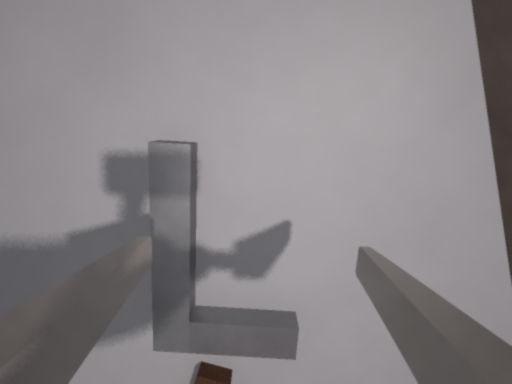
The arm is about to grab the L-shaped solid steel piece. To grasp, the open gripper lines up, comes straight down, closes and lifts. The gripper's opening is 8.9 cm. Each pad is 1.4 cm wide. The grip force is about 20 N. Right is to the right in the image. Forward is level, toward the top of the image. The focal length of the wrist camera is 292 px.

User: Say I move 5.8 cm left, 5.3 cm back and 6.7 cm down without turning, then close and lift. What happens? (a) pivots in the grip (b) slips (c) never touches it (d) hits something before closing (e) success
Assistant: e

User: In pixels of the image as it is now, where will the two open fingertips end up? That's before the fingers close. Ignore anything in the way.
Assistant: (111, 279) and (237, 285)

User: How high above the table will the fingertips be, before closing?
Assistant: 1.0 cm

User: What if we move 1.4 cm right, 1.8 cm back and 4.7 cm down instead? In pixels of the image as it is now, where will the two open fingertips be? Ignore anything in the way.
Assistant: (205, 244) and (353, 252)

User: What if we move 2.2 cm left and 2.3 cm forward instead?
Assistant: (94, 198) and (307, 208)
